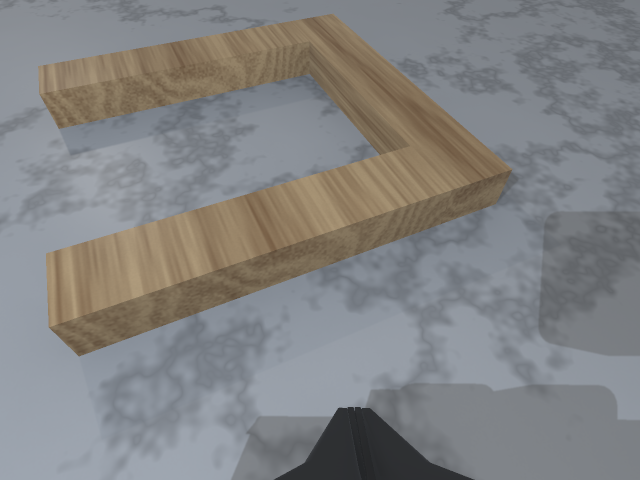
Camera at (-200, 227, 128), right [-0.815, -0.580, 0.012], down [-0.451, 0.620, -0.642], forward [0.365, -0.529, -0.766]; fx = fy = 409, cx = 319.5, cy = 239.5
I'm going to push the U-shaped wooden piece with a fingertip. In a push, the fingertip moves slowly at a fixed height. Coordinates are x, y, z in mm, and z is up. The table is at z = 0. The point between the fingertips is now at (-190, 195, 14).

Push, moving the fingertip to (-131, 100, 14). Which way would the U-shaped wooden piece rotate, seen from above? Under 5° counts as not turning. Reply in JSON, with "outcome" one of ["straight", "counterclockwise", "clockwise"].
{"outcome": "counterclockwise"}

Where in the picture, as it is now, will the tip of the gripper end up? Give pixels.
(355, 155)

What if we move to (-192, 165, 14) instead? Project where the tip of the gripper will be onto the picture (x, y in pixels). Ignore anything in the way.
(414, 341)

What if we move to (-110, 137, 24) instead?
(261, 163)
